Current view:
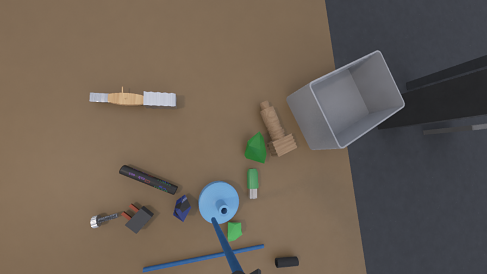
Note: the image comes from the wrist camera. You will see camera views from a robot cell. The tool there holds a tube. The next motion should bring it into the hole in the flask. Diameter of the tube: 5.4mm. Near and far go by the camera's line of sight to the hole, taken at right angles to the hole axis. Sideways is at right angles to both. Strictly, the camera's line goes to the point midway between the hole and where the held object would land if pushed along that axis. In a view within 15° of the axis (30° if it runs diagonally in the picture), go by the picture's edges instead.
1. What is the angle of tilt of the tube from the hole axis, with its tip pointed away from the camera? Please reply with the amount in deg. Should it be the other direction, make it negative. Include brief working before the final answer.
Tip at (213, 219)
50 mm back along its center line: (219, 232)
If it were straight, that would be at (219, 239)
The difference has a component of 5.5 px toward the camera
At about 1.12 px/mm, that's 5.5 / 1.12 = 4.9 mm
Its back end leans asin(4.9 / 50) = 6° that way, so its tip points away from the camera
Answer: 6

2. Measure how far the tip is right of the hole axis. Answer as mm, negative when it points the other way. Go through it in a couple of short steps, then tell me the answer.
Tip at (213, 219), hole at (224, 210)
Gap along the axis ≈ 3.7 mm
Pushed straight in, it lands at (212, 218)
Its miss has a component of 13.5 px left
Scale that way ≈ 0.88 px/mm
Offset = 13.5 / 0.88 = 15.3 mm
Answer: -15.3

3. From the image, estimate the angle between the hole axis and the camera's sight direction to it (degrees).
19 deg
